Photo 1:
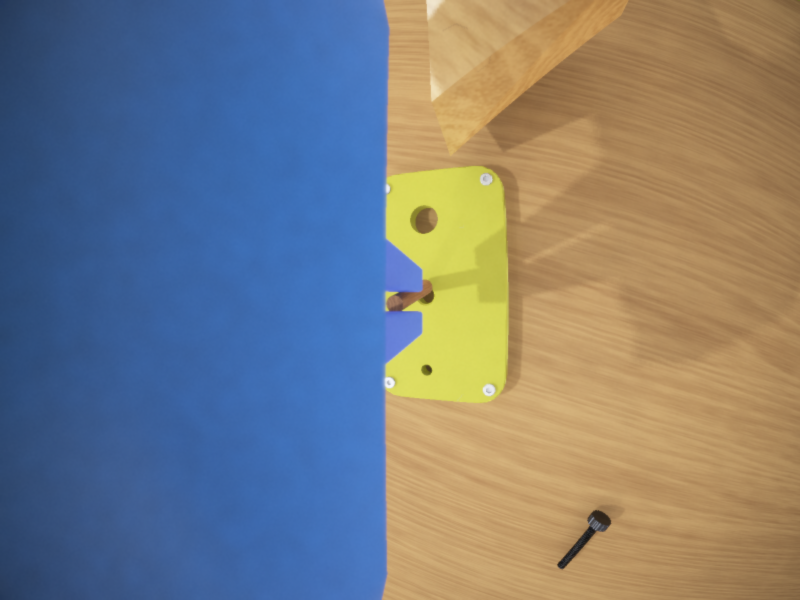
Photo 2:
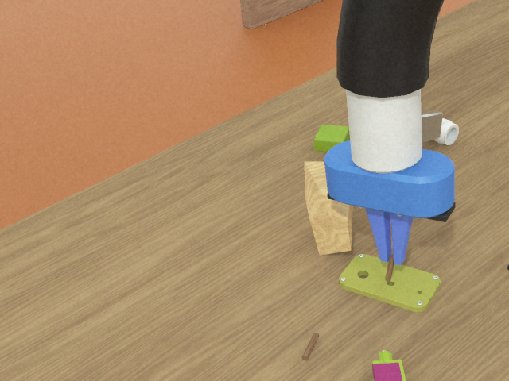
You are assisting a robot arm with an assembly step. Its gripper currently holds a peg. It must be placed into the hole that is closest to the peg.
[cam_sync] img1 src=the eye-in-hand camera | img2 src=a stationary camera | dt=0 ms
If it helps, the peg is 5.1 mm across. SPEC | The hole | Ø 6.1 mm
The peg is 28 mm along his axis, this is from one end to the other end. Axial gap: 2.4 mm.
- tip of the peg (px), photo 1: (425, 286)
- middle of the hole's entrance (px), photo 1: (425, 295)
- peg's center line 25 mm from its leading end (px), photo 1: (398, 302)
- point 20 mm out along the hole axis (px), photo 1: (404, 298)
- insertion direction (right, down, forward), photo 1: [0.38, -0.06, 0.92]
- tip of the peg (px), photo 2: (387, 279)
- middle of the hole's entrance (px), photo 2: (390, 283)
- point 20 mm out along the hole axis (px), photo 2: (391, 265)
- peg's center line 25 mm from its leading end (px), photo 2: (392, 258)
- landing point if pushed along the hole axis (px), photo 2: (387, 281)
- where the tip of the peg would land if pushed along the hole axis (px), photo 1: (427, 286)

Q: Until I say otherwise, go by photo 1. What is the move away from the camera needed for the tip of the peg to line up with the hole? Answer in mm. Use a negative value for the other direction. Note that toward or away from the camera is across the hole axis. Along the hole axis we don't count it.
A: 1

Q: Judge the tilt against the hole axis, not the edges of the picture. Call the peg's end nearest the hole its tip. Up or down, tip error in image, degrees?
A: Up 8°

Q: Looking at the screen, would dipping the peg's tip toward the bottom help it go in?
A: Yes

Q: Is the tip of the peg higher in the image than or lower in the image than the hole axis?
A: higher

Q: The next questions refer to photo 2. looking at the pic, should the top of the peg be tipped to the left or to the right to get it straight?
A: left

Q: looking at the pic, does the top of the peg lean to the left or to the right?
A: right
